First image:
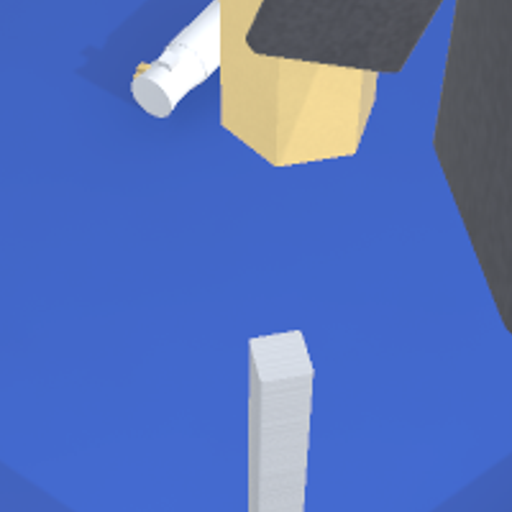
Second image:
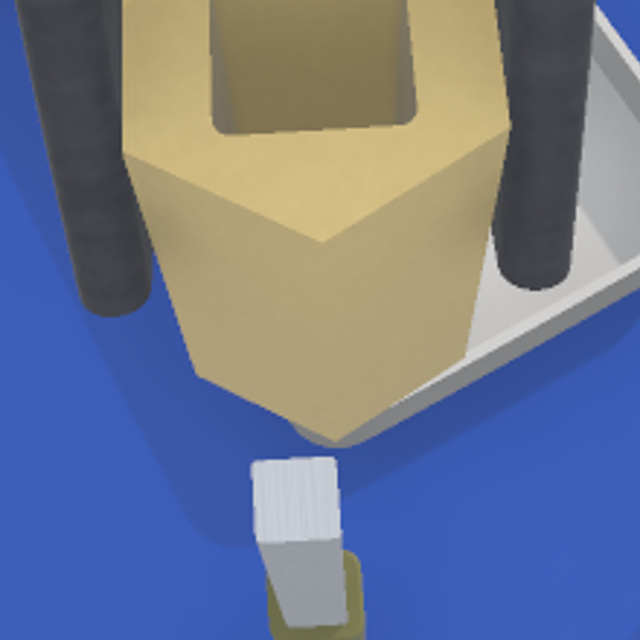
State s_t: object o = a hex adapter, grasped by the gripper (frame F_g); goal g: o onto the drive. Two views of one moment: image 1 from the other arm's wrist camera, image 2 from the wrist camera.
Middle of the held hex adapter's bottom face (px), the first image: [298, 113]
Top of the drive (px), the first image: [281, 355]
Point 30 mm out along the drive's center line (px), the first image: [285, 247]
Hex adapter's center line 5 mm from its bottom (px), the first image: [299, 87]
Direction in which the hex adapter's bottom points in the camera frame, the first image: [0.06, 0.66, 0.75]
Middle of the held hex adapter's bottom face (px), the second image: [325, 296]
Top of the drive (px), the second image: [296, 499]
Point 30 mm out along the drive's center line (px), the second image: [282, 428]
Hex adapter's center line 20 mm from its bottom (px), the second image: [318, 176]
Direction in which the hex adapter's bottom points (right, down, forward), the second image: [-0.01, 0.46, 0.89]
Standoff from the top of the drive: 0.0648 m
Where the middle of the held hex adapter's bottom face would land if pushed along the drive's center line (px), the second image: [339, 498]
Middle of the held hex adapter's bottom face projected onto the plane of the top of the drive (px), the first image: [286, 378]
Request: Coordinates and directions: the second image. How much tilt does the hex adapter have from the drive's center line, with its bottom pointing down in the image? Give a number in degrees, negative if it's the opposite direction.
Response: 0
